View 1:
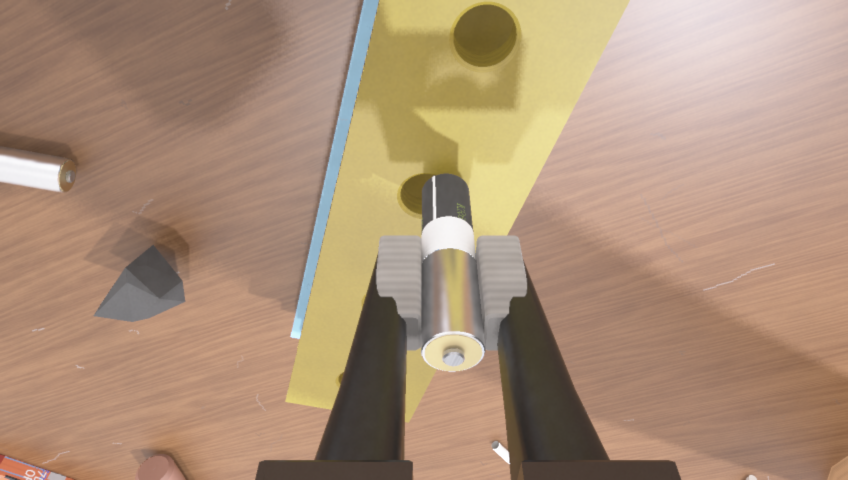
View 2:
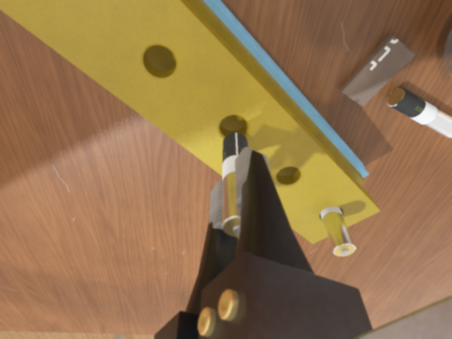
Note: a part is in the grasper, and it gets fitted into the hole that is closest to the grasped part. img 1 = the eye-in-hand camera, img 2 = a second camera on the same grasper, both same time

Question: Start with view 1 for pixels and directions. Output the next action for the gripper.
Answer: Shift the part 4 mm to the left and 3 mm further from the camera. Then push it straight in.
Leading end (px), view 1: [445, 192]
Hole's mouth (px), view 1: [426, 196]
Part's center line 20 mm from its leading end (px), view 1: [448, 253]
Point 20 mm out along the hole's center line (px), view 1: [425, 256]
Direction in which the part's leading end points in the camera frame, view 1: [0.00, -0.66, 0.75]
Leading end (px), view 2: [235, 142]
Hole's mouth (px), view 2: [233, 128]
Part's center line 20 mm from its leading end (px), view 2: [236, 174]
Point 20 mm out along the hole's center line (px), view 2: [235, 158]
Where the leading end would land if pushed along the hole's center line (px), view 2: [234, 139]
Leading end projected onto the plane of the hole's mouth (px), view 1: [445, 185]
